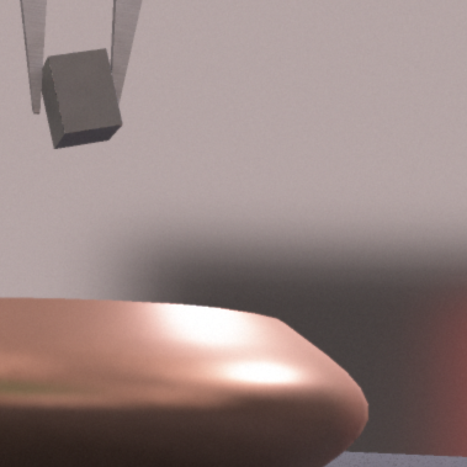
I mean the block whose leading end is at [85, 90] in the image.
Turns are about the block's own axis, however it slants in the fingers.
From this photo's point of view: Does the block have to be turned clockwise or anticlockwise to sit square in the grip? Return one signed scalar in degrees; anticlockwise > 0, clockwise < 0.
-15
